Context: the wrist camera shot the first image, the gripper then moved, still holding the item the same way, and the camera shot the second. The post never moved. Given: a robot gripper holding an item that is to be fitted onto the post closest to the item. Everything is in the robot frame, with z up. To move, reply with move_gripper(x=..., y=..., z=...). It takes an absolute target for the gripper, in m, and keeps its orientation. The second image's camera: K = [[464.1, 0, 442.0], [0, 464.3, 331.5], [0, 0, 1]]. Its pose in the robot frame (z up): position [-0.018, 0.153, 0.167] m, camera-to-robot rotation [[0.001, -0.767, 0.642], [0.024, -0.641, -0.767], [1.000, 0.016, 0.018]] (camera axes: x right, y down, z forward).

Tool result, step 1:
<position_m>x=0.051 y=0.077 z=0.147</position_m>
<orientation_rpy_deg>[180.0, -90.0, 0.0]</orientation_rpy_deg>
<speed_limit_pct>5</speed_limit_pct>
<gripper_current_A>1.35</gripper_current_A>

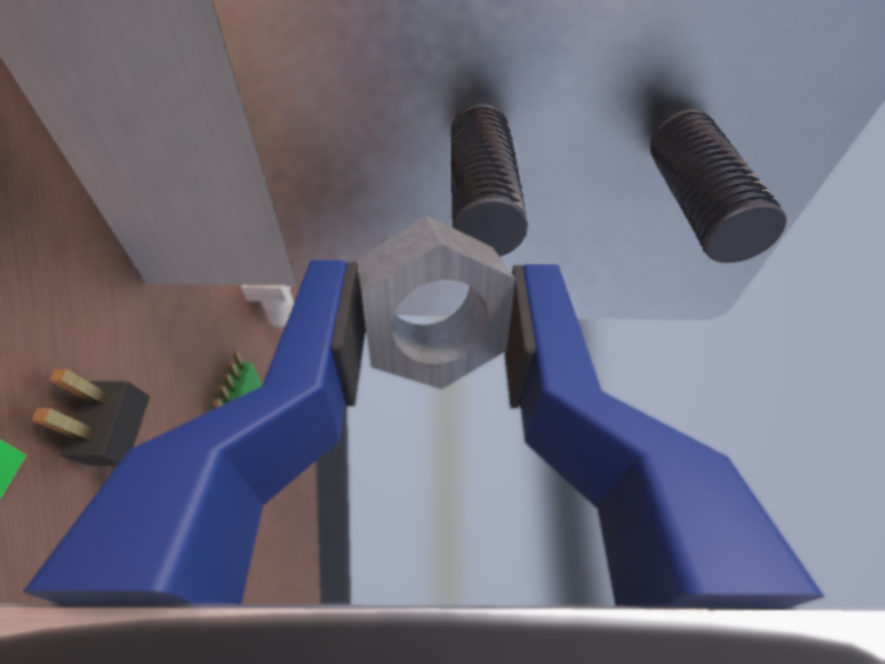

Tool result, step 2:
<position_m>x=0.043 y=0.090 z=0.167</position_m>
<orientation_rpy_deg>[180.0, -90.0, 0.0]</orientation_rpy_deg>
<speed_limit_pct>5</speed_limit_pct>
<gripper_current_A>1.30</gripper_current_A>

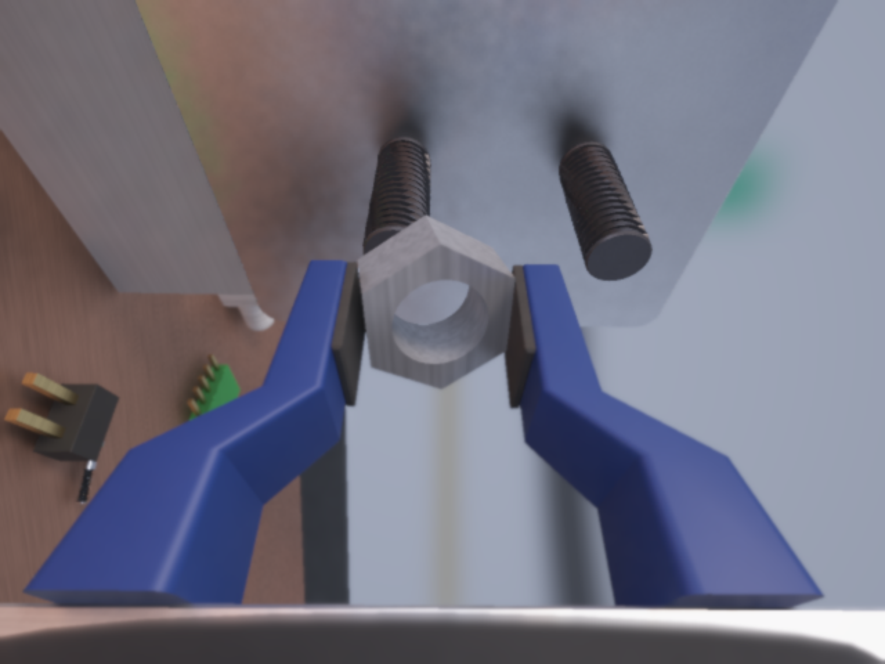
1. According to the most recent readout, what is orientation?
[180.0, -90.0, 0.0]

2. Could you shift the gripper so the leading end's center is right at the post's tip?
move_gripper(x=0.062, y=0.082, z=0.159)

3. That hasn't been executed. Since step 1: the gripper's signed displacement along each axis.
x=-0.008 y=0.013 z=0.020
